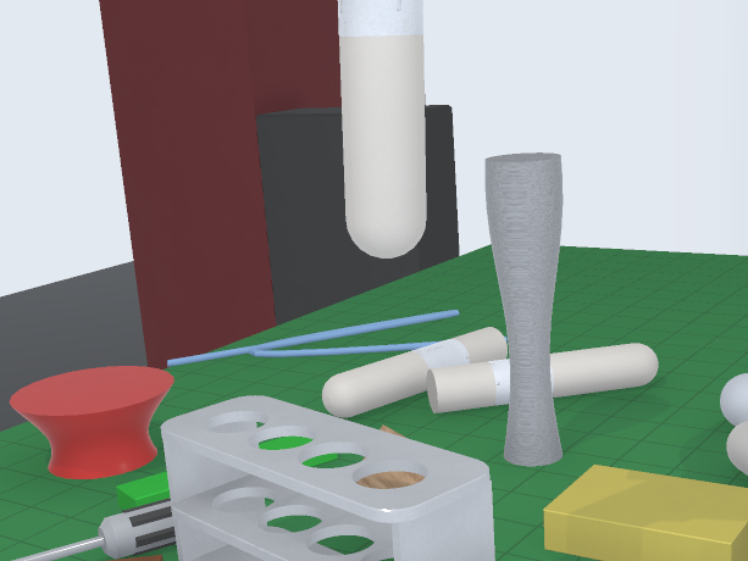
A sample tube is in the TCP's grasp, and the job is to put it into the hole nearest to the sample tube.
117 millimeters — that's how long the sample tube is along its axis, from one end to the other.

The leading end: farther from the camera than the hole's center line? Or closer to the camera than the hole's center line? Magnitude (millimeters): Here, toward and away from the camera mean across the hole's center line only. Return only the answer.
5.0 mm closer

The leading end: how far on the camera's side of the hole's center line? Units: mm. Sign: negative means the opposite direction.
5.0

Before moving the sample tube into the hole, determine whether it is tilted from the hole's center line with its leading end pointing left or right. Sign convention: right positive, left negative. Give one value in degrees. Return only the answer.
-2

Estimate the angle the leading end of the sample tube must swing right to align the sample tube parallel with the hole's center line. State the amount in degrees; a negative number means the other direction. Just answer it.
2

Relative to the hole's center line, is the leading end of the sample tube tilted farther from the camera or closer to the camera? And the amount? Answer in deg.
0 degrees

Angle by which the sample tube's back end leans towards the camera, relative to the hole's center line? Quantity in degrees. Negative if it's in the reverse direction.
0

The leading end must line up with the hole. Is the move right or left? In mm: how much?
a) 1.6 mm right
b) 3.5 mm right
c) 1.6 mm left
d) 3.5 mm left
d

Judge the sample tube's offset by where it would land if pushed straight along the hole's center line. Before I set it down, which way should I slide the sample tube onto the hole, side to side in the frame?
Left
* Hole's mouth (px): (390, 473)
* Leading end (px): (387, 257)
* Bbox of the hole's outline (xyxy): [351, 459, 428, 488]
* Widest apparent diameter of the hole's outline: 77 px
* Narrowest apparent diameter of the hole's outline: 29 px
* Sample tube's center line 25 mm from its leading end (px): (384, 165)
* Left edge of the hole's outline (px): (351, 476)
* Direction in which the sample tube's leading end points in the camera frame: [0.03, 0.96, 0.28]
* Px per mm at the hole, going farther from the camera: 1.3
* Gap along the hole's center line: 66.0 mm
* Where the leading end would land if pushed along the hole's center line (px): (402, 479)
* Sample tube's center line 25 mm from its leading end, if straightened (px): (380, 165)
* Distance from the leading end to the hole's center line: 6.1 mm
